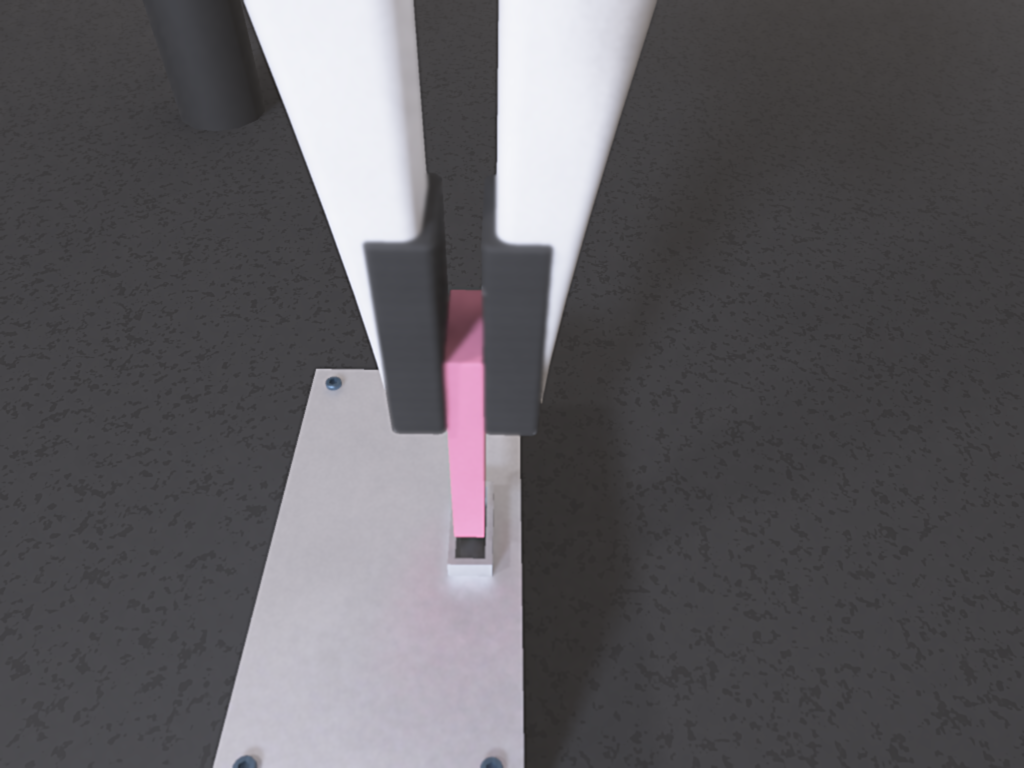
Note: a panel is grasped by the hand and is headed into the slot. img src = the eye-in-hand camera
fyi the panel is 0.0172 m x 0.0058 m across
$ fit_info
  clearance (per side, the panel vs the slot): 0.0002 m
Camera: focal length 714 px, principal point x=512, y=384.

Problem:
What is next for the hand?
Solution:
It's lined up and straight, so slide it straight in.

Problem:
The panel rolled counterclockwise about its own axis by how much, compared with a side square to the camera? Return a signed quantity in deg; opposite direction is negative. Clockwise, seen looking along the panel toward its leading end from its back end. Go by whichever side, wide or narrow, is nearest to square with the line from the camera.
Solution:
-4

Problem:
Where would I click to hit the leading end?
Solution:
x=470, y=500

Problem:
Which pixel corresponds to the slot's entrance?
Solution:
x=471, y=521

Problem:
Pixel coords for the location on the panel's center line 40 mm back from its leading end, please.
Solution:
x=466, y=360

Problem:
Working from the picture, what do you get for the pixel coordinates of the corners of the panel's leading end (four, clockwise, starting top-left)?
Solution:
x=458, y=465, x=486, y=466, x=484, y=537, x=454, y=537

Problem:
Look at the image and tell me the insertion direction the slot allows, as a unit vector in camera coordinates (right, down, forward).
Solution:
[-0.02, 0.68, 0.73]

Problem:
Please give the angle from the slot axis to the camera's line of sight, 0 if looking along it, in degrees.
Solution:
32°

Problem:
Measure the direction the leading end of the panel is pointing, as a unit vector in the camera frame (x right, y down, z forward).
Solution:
[-0.02, 0.69, 0.73]

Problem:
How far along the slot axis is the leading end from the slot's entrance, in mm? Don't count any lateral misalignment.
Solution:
7.9 mm

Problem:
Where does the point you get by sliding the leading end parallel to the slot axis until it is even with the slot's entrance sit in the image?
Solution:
x=471, y=521
